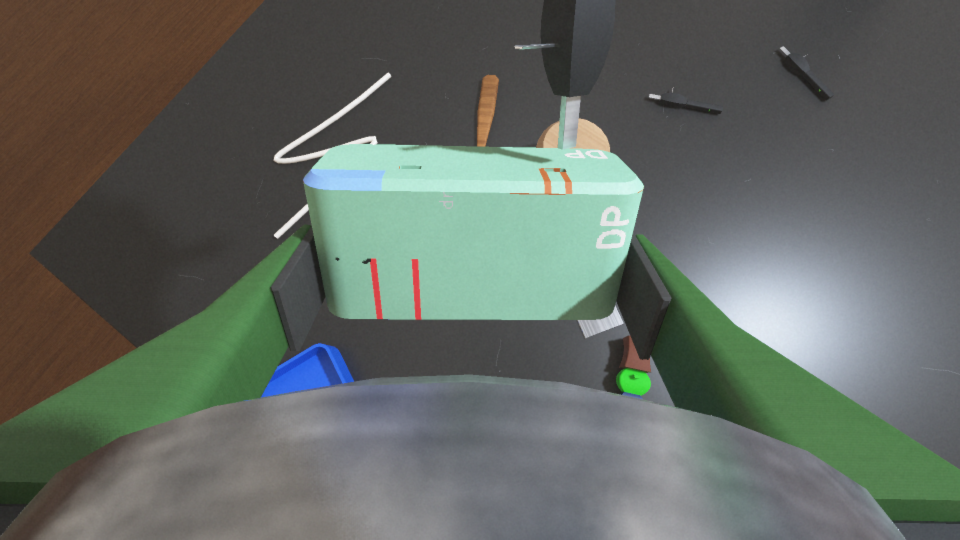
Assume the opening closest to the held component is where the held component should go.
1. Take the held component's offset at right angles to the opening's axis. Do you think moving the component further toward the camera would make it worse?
No
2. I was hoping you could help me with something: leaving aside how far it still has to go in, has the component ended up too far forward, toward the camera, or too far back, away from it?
back
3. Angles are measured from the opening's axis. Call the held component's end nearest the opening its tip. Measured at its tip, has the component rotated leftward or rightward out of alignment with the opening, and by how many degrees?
Rightward, 2.8°
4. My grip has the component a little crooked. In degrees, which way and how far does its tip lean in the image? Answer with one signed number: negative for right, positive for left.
-2.8°
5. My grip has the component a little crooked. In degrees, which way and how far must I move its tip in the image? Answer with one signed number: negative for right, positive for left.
2.8°
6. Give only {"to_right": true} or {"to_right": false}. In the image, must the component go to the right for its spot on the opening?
{"to_right": false}
